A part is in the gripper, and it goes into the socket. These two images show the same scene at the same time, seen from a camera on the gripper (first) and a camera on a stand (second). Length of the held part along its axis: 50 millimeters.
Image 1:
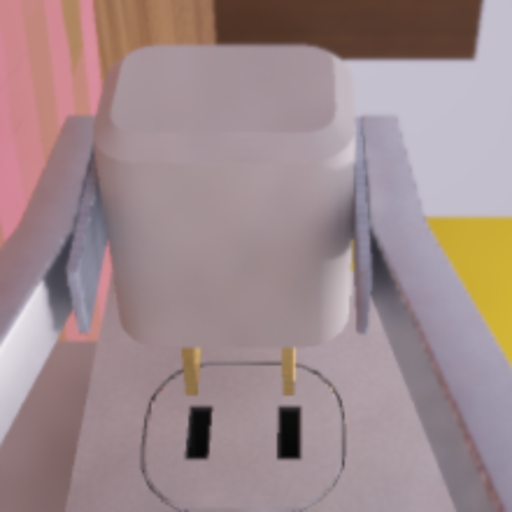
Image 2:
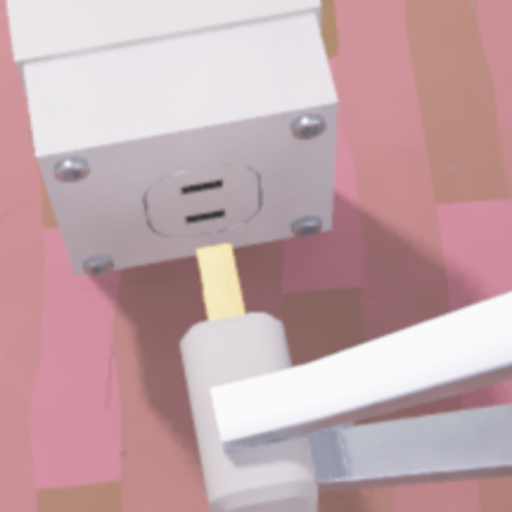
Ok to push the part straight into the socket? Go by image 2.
Yes. It's lined up and straight, so push it straight in.
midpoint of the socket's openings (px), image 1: (244, 432)
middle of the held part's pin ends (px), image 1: (241, 376)
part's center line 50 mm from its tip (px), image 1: (225, 90)
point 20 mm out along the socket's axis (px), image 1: (239, 342)
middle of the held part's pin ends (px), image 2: (215, 260)
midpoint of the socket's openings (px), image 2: (203, 202)
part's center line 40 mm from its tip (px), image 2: (255, 462)
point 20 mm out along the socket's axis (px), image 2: (222, 295)
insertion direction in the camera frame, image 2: [-0.17, -0.85, 0.49]
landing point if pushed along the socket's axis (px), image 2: (203, 202)
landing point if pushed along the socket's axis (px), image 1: (244, 432)
